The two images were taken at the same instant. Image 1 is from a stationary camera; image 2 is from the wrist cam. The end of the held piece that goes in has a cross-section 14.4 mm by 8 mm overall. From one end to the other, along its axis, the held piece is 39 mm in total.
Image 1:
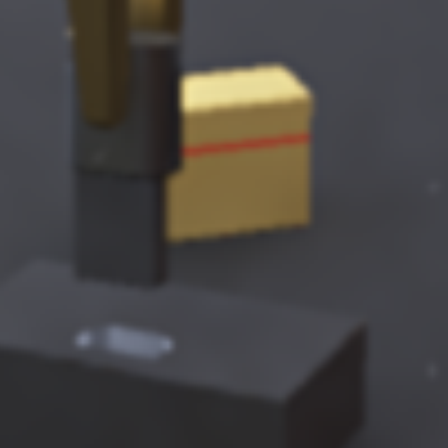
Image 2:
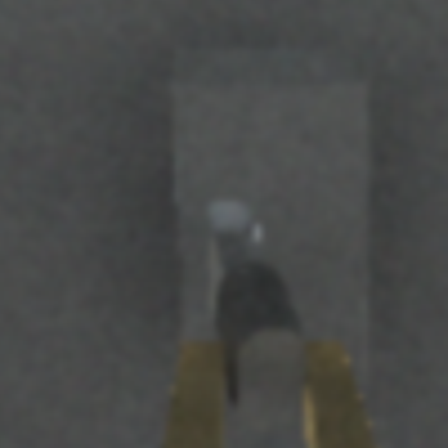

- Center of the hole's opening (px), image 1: (125, 340)
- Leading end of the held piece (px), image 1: (125, 278)
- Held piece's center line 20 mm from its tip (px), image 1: (125, 156)
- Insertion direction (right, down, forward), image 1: [-0.01, 0.88, 0.48]
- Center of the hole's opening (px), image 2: (233, 239)
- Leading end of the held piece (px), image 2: (234, 268)
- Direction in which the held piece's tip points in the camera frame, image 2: [-0.13, -0.26, 0.96]
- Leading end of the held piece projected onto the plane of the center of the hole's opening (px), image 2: (233, 239)
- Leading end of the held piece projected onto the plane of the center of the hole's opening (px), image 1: (126, 340)

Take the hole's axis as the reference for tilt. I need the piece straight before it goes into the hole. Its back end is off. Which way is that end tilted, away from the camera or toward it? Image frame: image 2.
Toward the camera.

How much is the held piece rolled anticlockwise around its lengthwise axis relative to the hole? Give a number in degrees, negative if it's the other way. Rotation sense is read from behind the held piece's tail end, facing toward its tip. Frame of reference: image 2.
-2

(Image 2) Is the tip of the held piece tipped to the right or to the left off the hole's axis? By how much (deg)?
Left, 8 deg

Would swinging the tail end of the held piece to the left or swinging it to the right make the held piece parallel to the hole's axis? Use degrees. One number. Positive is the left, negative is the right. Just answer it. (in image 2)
8

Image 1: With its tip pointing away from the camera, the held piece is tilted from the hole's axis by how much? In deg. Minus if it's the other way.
-8

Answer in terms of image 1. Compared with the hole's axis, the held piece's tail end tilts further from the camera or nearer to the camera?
Further
